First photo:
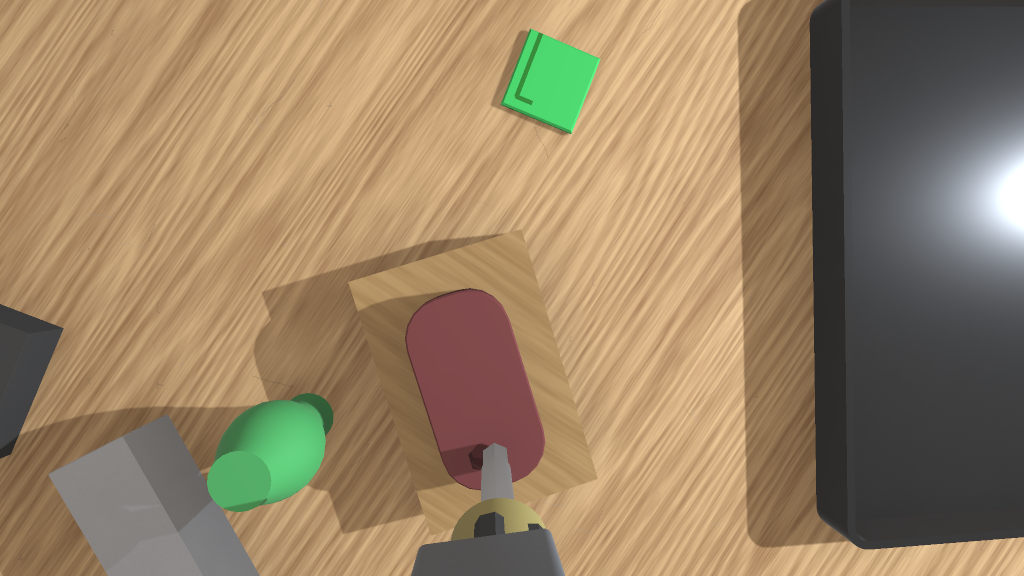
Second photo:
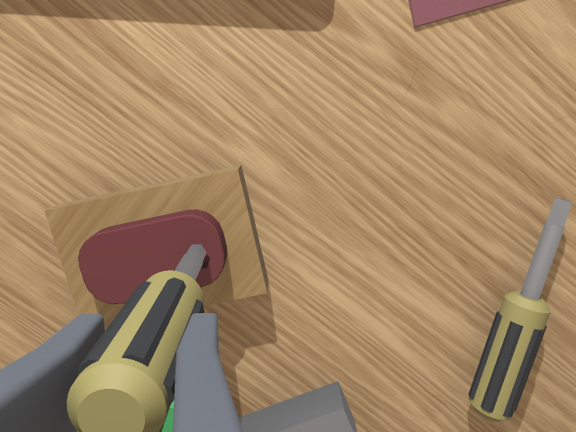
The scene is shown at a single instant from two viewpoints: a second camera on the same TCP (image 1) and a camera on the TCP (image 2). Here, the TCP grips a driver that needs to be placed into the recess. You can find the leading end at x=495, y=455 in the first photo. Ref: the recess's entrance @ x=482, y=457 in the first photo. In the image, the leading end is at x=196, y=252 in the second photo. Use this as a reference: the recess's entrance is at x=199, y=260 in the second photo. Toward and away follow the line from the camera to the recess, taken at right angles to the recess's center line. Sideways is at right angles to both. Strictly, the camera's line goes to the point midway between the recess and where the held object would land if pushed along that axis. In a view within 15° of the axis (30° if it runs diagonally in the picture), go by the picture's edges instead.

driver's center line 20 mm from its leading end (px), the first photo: x=496, y=489
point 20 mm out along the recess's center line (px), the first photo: x=483, y=489
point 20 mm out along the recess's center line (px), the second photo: x=189, y=279
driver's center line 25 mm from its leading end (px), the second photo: x=184, y=277
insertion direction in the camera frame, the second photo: [-0.01, -0.21, 0.98]
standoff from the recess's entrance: 1.2 mm
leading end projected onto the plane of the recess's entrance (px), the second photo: x=197, y=251
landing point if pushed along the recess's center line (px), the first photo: x=495, y=453
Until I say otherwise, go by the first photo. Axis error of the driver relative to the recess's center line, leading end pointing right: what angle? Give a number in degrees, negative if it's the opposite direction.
1
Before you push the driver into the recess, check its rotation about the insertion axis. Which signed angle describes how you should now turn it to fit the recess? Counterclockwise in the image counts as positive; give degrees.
+12°
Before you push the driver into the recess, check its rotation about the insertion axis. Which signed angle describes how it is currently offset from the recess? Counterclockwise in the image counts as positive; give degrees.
-12°
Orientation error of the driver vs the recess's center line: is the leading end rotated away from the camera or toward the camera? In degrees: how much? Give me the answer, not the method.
1 degree toward
